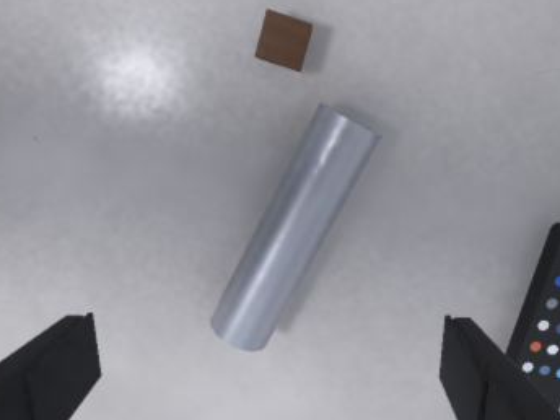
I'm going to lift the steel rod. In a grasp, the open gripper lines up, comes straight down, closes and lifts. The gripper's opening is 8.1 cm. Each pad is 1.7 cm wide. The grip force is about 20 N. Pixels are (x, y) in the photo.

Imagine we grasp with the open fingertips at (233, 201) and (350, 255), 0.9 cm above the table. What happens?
It's held firmly, and lifts cleanly.
